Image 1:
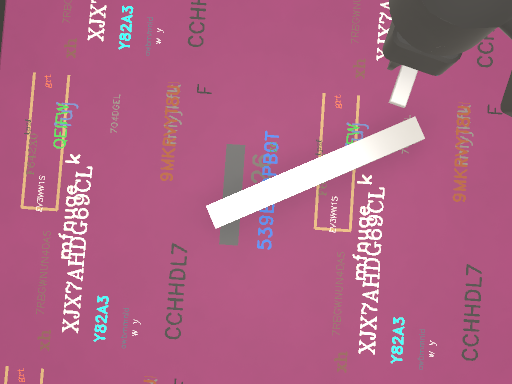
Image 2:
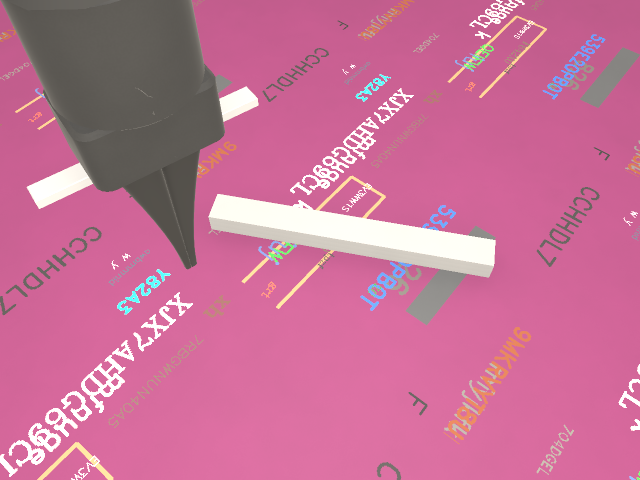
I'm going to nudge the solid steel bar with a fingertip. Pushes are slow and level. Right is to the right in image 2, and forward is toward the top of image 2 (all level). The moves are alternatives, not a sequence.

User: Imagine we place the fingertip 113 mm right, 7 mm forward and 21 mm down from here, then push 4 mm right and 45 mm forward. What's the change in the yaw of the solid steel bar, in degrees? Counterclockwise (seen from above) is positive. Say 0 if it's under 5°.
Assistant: 16

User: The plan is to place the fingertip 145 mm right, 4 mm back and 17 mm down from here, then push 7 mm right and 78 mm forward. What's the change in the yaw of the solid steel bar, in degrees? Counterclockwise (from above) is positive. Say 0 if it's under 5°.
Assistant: 30

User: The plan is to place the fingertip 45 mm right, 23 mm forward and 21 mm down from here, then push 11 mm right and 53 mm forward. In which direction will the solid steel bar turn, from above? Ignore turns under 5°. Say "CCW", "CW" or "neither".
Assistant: CW

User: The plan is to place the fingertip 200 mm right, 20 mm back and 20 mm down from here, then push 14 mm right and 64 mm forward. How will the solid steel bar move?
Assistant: It slides, and turns counterclockwise by about 15° (seen from above).

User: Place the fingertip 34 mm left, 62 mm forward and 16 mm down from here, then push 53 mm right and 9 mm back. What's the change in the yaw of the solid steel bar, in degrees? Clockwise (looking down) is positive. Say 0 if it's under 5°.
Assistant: 0
